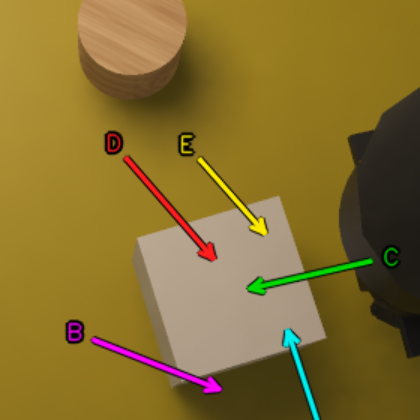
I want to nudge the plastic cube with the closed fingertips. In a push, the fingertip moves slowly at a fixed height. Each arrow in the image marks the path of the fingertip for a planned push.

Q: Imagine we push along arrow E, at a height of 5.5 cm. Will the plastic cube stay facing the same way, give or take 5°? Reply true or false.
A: false
